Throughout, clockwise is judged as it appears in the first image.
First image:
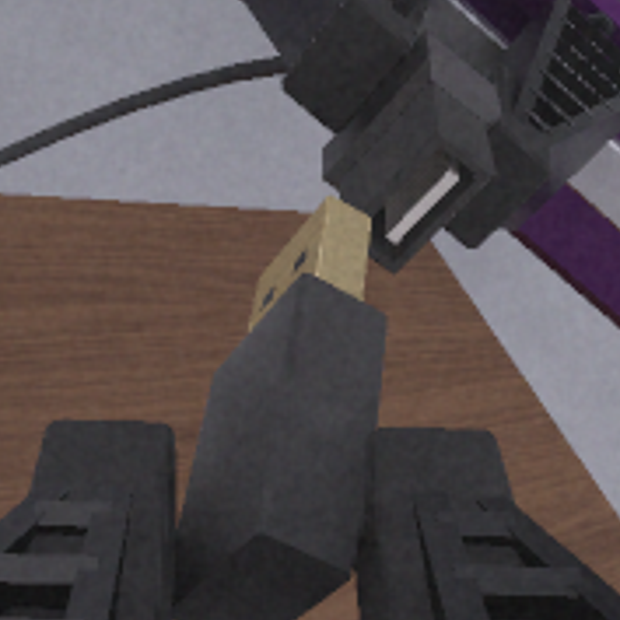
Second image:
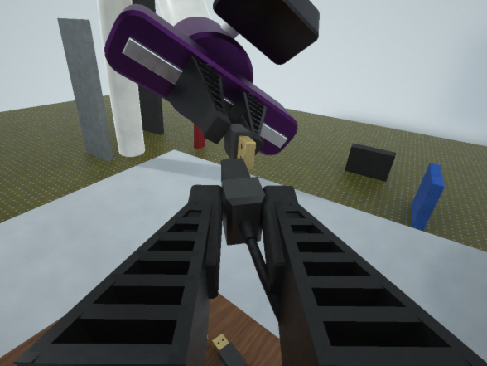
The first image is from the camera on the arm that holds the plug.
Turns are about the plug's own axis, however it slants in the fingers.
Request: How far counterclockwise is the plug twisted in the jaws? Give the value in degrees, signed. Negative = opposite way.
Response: -28
